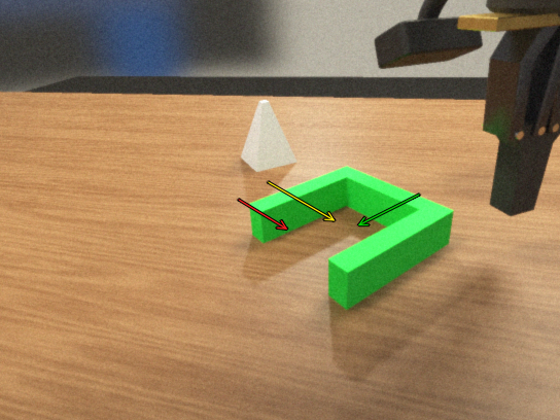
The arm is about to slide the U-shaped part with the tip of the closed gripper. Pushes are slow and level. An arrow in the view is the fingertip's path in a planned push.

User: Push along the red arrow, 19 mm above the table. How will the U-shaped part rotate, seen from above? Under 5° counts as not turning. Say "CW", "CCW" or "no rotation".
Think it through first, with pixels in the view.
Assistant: The push goes from [238, 199] to [286, 228].
In the view, it goes mostly right.
The center of mass is at [357, 218]. Projected to the push's height, it's at [357, 211].
The push's line passes below the center of mass.
Pushing right, below the center of mass, turns it counterclockwise.
Answer: CCW
